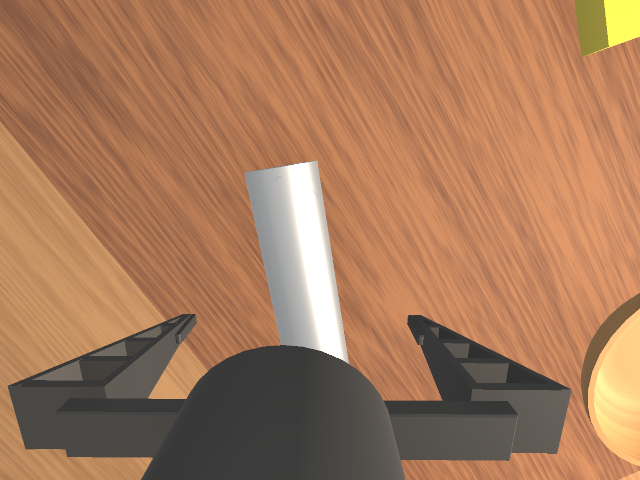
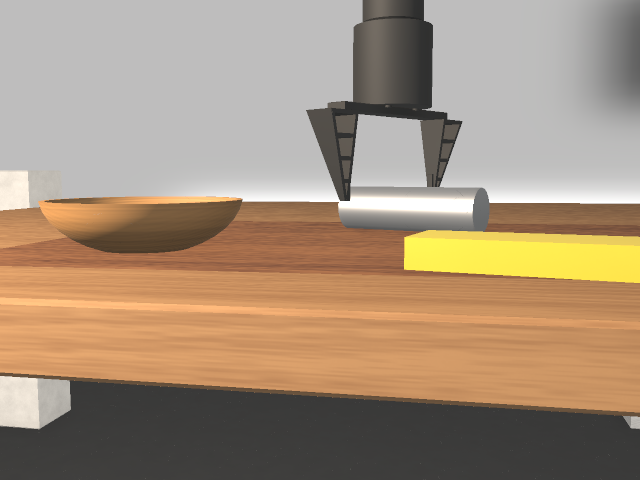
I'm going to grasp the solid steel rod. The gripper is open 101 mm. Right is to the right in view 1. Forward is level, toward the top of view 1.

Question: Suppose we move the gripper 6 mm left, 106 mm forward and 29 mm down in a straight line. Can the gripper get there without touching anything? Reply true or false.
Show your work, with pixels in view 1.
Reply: Path of the gripper's tip: [301, 318] to [289, 90]
Height above the table: 24 mm to -6 mm
After 90 mm, a finger hits the table at [397, 137].
Answer: false
